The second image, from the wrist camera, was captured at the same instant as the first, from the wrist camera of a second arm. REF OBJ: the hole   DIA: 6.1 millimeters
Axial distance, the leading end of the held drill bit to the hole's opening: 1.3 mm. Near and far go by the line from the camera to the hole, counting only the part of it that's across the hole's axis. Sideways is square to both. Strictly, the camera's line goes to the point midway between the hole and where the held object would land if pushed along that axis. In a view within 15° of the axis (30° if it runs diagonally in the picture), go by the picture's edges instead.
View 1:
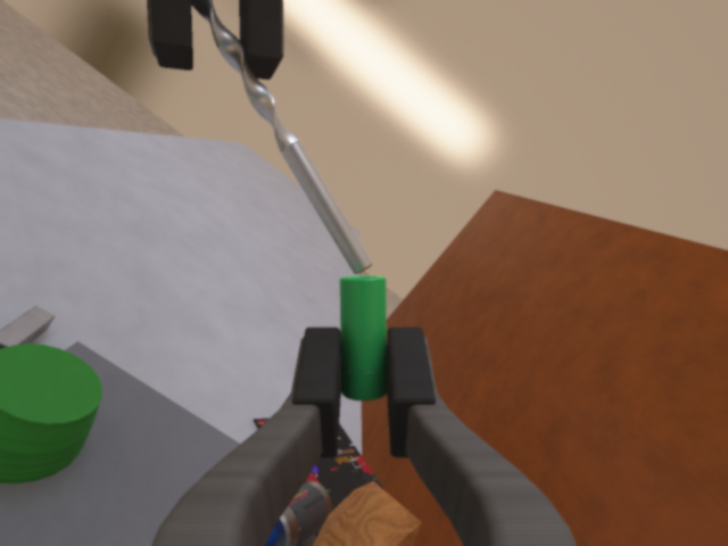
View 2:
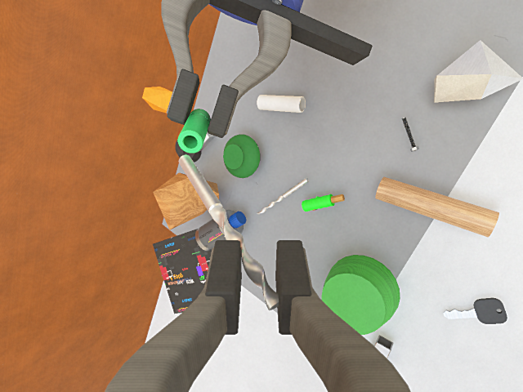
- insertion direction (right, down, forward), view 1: [0.01, 1.00, 0.05]
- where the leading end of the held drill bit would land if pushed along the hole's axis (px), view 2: (184, 158)
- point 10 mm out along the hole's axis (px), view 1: (362, 233)
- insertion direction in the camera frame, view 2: [-0.01, -0.57, 0.82]
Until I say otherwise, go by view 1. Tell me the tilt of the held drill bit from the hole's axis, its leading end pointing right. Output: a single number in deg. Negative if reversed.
30
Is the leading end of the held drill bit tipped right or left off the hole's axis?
right
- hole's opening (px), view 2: (190, 142)
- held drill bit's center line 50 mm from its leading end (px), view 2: (233, 237)
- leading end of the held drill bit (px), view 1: (364, 269)
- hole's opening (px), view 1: (362, 277)
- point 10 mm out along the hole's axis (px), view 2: (185, 152)
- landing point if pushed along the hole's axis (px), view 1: (364, 274)
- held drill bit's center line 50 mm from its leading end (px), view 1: (257, 92)
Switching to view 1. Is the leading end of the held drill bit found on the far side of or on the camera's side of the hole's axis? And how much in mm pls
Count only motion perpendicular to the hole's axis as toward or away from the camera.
far side, 8.3 mm
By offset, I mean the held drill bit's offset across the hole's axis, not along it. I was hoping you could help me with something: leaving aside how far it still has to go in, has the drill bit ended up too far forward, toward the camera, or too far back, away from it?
back
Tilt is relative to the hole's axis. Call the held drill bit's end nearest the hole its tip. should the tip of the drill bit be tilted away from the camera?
no
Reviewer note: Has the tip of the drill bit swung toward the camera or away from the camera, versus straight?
The tip has swung 3° away from the camera.
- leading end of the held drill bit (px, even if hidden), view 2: (184, 159)
